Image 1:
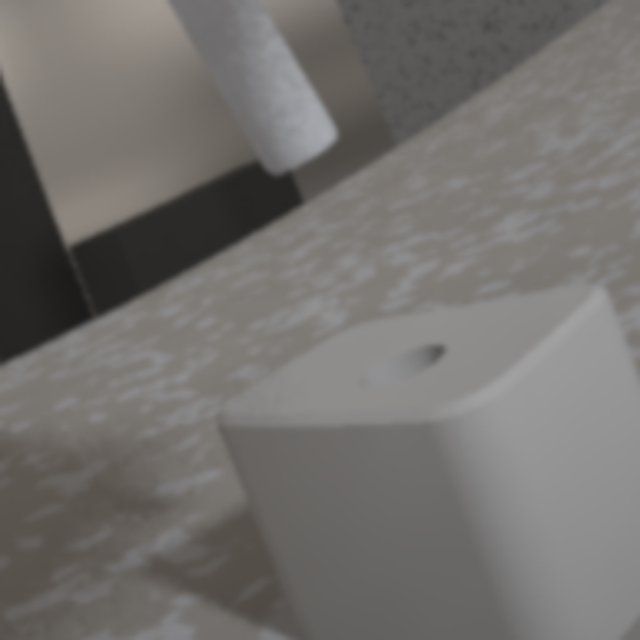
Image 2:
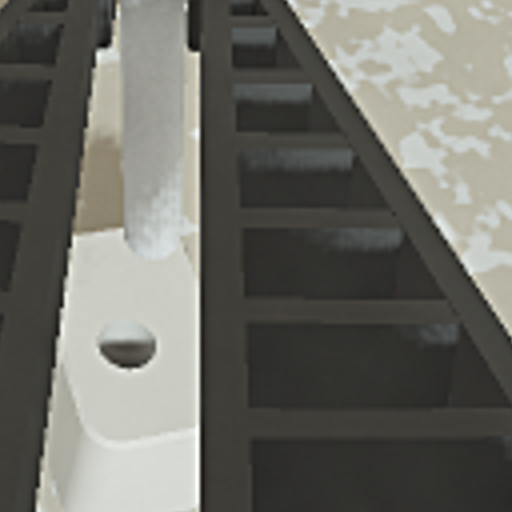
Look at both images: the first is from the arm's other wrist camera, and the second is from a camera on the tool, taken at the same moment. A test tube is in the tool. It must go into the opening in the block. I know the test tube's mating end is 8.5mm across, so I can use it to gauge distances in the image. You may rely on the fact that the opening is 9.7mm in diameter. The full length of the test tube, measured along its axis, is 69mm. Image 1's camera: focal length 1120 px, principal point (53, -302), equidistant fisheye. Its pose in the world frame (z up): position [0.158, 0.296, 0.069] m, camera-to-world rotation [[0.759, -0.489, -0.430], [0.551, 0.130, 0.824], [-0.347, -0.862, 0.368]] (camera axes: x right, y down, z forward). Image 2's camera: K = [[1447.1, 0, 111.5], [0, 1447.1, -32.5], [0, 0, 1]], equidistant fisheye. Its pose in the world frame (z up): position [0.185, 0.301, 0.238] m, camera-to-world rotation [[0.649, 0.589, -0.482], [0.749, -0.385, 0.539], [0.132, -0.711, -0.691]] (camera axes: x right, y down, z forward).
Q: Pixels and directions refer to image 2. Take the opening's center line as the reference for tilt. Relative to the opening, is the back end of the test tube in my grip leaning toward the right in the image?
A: No
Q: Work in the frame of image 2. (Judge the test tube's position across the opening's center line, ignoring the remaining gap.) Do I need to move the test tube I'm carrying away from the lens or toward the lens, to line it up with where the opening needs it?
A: I need to move it toward the lens.
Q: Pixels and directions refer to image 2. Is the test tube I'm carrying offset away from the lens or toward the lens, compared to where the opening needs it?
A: It's offset away from the lens.
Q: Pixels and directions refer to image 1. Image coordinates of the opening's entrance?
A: (402, 365)
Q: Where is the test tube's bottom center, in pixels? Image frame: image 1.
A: (305, 155)
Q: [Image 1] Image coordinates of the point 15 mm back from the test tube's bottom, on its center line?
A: (235, 37)
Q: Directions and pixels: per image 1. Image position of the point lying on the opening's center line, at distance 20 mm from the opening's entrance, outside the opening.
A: (335, 198)
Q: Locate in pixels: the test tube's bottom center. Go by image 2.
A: (152, 239)
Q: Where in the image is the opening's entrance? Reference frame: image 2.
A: (127, 343)
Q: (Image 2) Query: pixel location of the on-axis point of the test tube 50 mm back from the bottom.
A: (153, 9)
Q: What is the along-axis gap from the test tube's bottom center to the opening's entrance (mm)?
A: 25 mm
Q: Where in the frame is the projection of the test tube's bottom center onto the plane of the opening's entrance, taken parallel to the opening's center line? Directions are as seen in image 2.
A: (129, 324)
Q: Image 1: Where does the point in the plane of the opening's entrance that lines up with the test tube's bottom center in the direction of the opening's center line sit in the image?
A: (388, 362)
